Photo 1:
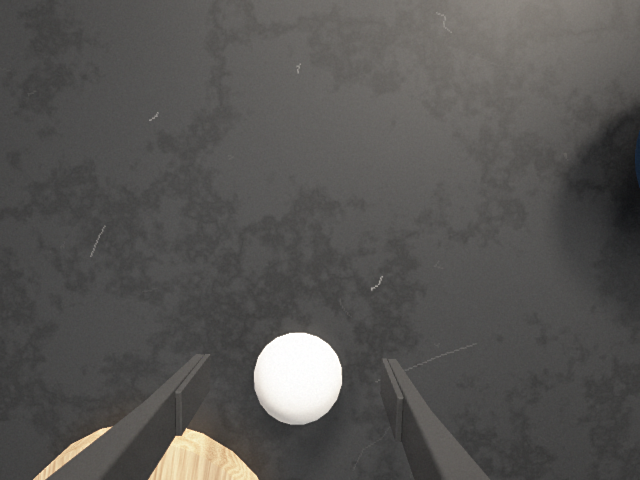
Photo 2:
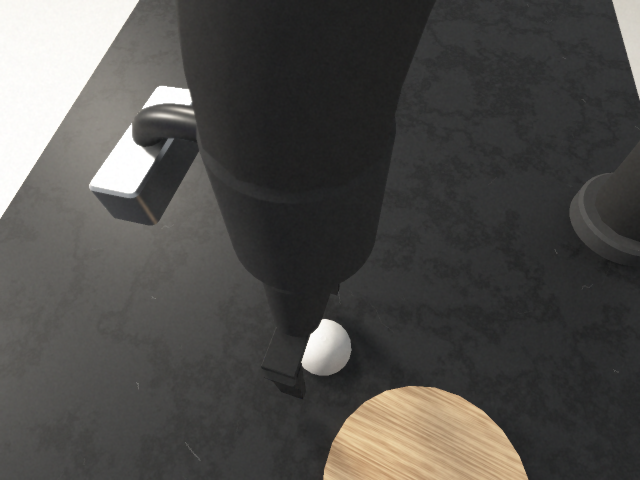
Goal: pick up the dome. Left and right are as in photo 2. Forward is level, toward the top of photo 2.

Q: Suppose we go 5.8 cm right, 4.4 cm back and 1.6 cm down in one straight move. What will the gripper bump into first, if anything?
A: The paddle
